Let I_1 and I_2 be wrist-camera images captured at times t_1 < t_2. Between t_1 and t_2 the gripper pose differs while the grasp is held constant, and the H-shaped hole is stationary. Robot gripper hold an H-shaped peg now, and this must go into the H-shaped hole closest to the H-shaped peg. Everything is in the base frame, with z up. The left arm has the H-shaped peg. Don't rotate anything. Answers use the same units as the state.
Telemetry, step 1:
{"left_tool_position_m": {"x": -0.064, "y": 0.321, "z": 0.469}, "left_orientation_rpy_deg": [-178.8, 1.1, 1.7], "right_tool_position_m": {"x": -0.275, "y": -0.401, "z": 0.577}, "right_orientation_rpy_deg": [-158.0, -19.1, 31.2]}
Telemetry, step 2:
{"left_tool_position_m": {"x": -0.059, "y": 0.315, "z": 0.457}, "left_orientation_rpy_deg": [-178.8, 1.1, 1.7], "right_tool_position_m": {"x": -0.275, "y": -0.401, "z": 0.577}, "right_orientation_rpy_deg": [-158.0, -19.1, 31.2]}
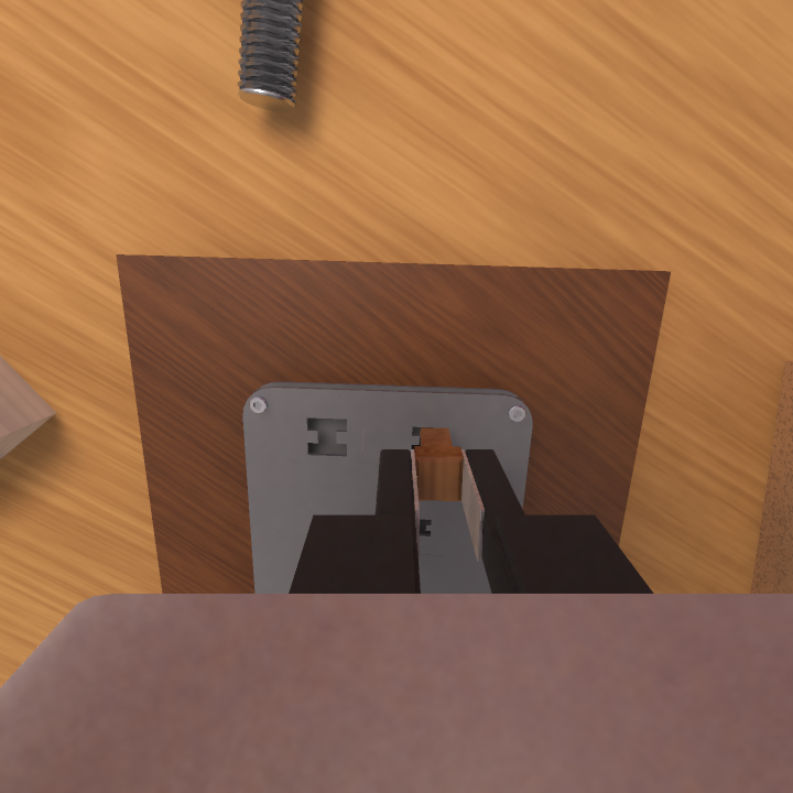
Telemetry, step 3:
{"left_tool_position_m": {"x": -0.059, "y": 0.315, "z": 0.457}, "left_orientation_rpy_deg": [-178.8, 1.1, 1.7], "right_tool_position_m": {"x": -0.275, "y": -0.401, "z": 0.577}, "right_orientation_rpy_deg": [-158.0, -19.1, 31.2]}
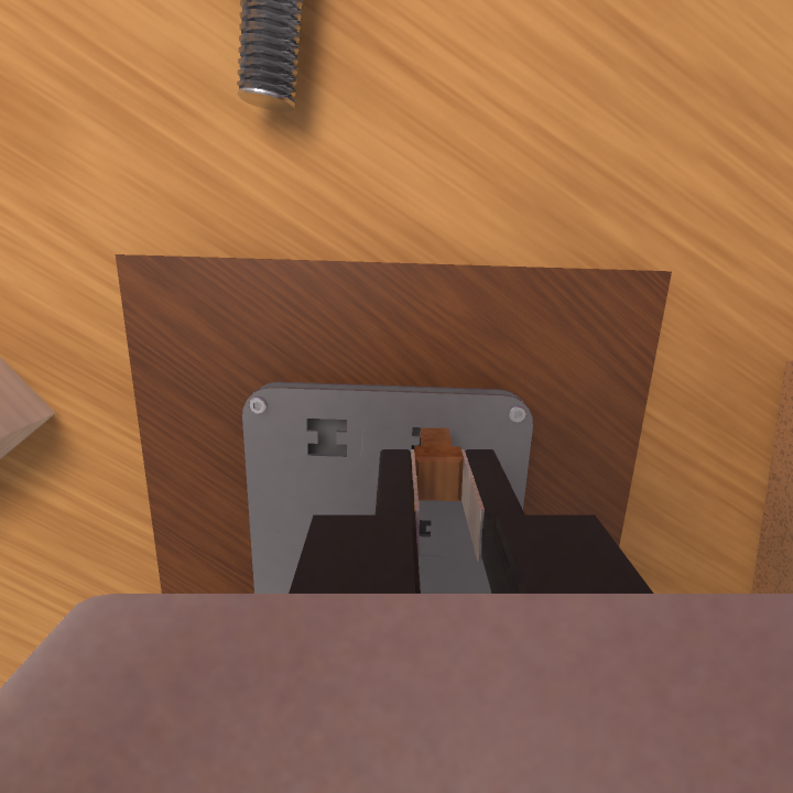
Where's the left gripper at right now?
{"x": -0.059, "y": 0.315, "z": 0.457}
